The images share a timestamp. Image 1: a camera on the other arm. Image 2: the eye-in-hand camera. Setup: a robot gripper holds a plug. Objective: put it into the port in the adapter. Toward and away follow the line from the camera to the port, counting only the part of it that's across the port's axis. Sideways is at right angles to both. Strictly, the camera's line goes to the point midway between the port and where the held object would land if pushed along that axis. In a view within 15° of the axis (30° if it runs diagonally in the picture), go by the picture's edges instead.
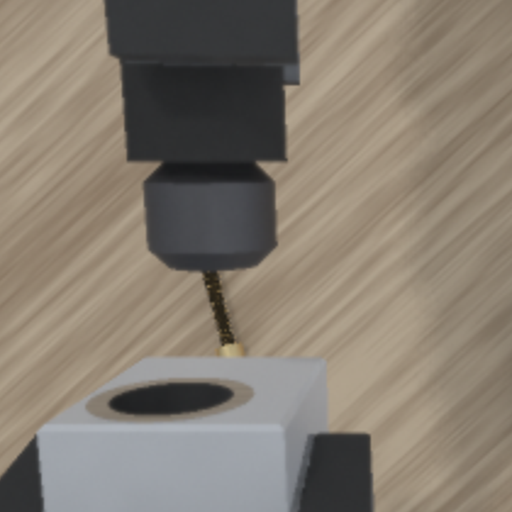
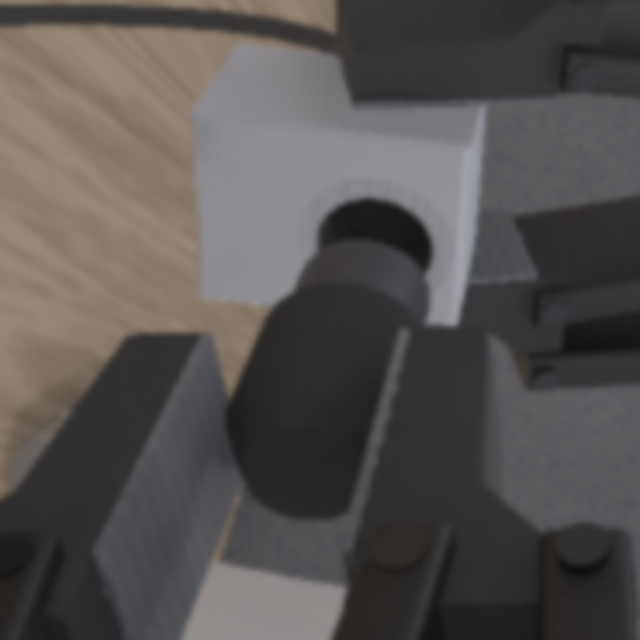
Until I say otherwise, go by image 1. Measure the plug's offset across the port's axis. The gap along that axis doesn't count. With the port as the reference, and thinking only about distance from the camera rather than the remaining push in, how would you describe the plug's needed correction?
Further from the camera
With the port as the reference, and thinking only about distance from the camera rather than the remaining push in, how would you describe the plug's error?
Closer to the camera than the target
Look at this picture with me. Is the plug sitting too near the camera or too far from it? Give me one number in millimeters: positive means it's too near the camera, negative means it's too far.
+4.8 mm
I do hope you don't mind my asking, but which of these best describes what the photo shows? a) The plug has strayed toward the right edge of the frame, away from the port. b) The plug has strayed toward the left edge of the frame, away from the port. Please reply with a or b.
a
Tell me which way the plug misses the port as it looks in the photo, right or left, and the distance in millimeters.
Right, 6.8 millimeters
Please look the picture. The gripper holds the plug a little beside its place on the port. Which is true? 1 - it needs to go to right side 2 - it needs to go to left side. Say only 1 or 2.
2
